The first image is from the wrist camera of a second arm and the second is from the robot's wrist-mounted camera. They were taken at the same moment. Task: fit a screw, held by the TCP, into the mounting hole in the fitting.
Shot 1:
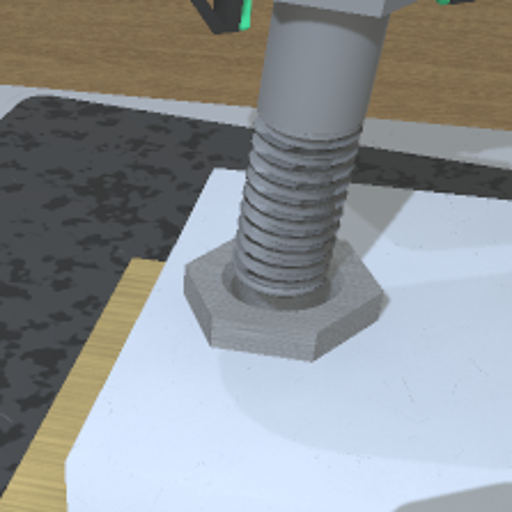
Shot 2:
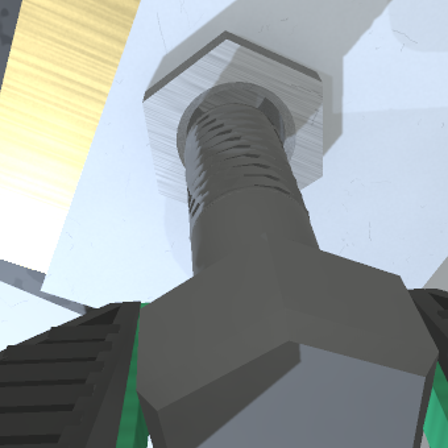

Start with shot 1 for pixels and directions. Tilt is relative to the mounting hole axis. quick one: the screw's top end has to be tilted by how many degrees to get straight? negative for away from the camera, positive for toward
-3°
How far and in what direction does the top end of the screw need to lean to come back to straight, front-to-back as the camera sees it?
3° away from the camera
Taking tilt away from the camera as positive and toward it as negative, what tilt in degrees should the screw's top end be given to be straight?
+3°
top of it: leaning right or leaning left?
right
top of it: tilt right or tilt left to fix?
left
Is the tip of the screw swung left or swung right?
It's swung left.
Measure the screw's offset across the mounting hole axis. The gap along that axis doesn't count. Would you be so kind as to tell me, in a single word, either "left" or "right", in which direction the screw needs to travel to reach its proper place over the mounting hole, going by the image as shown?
right
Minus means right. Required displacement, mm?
-0.8 mm
